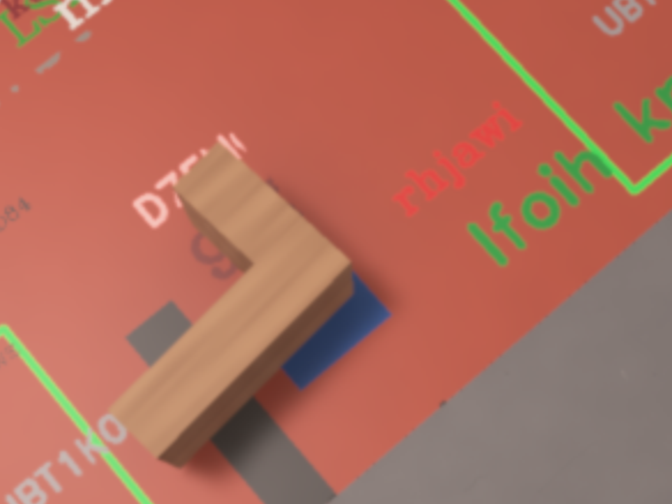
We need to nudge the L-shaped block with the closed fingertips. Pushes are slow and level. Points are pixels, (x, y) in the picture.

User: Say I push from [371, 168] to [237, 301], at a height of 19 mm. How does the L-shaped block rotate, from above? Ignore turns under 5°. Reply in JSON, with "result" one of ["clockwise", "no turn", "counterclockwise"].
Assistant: {"result": "no turn"}
